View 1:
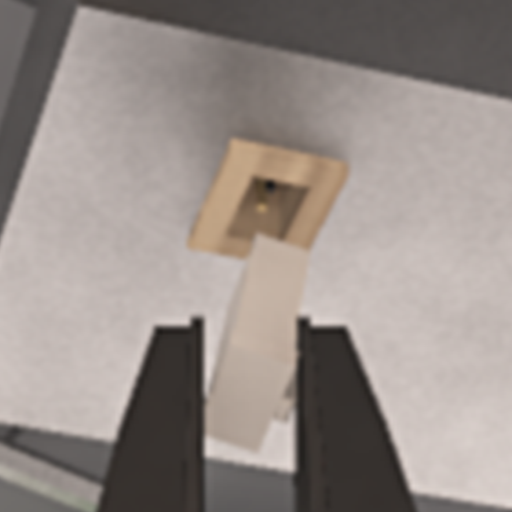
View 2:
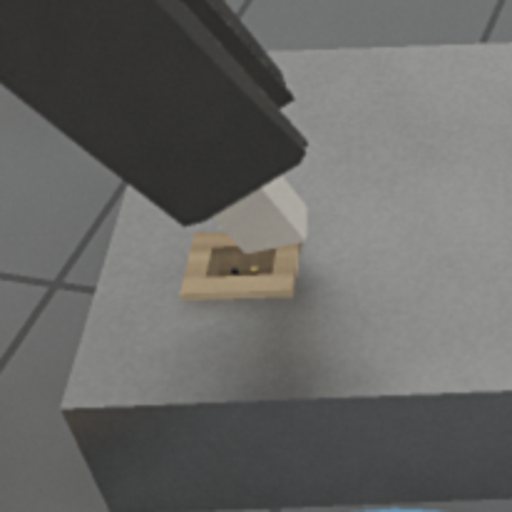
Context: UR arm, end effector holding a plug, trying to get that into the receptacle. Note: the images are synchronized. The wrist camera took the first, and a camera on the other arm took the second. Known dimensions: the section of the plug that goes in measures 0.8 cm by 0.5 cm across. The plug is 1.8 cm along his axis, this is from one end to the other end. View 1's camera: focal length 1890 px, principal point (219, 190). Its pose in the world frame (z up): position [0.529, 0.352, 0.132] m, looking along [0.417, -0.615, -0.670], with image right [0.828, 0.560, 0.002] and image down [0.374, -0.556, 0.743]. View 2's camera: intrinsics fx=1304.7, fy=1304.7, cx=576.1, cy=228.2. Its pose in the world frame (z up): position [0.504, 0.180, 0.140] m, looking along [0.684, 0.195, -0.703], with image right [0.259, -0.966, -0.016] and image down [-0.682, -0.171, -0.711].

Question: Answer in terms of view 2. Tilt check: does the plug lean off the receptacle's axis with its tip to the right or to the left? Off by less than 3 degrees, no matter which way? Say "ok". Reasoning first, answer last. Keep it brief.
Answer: Tip at (277, 232)
10 mm back along its center line: (240, 189)
If it were straight, that would be at (263, 172)
The difference has a component of 25.8 px to the left
At about 8.66 px/mm, that's 25.8 / 8.66 = 3.0 mm
Its rear end leans asin(3.0 / 10) = 17° that way, so its tip points to the right
Answer: right
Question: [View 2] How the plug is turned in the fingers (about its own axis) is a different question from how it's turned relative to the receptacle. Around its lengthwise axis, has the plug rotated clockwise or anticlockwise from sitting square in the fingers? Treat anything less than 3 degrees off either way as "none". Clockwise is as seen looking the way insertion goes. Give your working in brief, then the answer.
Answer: Across its tip, its midline runs from (248, 238) to (307, 225)
Square in the fingers, that would run from (249, 246) to (306, 217)
So it's rolled about 18° clockwise
Answer: clockwise
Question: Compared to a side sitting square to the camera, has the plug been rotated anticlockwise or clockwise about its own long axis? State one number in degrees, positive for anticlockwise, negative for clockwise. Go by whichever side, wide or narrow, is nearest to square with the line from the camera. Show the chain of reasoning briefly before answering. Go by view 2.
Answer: Across its tip, its midline runs from (248, 238) to (307, 225)
Square to the camera, that would run from (252, 252) to (303, 211)
So it's rolled about 35° clockwise
Answer: -35
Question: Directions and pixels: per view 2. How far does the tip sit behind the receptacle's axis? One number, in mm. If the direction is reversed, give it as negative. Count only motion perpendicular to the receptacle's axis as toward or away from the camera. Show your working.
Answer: View 2: tip at (277, 232), receptacle at (241, 260)
View 1: tip at (269, 276), receptacle at (266, 211)
Let g be the gap along the axis, d the offset away from view 2's camera, and s the offset to the right in view 2
s ≈ 5.1 mm
In view 2 it looks 2.3 mm out along the axis: 0.72 g + 0.69 d - 0.01 s = 2.3
In view 1 it looks 0.1 mm across the axis (right is positive): 1.0 d - 0.02 s = 0.1
Solving: g = 3.1 mm, d = 0.2 mm
Answer: 0.2
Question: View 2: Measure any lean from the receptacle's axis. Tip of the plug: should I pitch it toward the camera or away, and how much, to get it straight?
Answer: Toward, 8°
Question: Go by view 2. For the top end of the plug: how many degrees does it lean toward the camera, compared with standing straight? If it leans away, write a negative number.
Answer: +8°
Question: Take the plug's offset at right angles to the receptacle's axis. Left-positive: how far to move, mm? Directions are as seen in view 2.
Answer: 5.1 mm
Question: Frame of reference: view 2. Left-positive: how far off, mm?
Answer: -5.1 mm
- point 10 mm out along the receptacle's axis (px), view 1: (269, 301)
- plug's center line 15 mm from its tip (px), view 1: (249, 376)
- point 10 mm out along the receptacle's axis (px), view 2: (225, 202)
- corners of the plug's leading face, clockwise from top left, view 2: (249, 221), (308, 208), (307, 242), (247, 255)
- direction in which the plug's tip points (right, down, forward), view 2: [0.25, 0.51, 0.82]
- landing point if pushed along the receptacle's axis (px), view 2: (282, 249)
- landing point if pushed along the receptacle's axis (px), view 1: (269, 249)
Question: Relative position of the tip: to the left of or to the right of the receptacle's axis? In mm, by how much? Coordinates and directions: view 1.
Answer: right, 0.1 mm
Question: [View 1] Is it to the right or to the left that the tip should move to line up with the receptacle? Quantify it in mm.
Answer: left, 0.1 mm
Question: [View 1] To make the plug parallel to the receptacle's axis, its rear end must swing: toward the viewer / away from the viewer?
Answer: away
